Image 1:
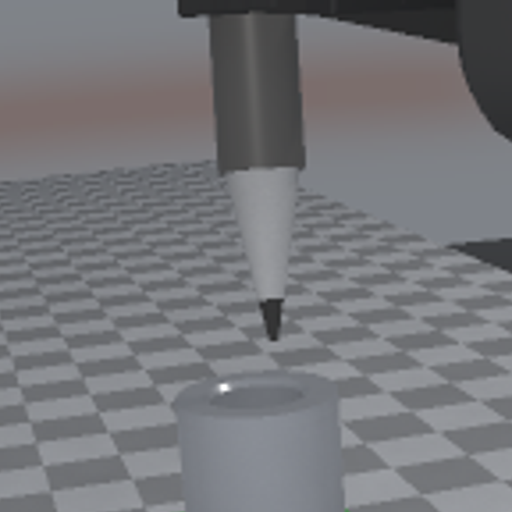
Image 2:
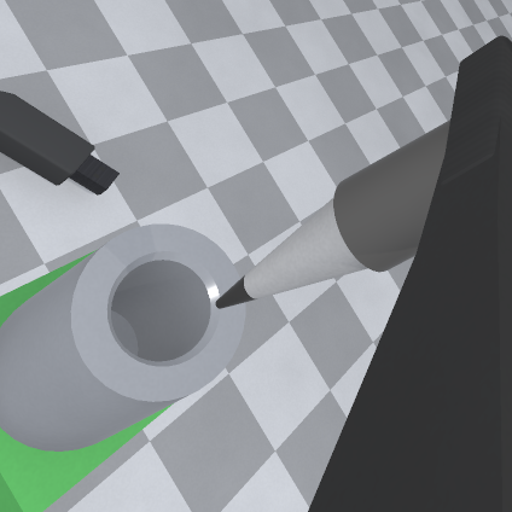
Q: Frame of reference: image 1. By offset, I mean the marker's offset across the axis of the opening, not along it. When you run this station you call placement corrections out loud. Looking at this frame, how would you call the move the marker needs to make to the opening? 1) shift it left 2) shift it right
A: 1
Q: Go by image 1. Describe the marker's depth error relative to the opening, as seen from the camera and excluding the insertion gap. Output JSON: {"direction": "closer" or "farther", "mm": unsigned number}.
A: {"direction": "farther", "mm": 3.0}
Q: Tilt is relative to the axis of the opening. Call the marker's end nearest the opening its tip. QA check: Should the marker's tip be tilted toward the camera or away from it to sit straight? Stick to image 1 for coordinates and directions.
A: The tip should be tilted 11° away from the camera.
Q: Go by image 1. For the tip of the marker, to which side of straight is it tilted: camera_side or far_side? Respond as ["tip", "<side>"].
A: ["tip", "camera_side"]
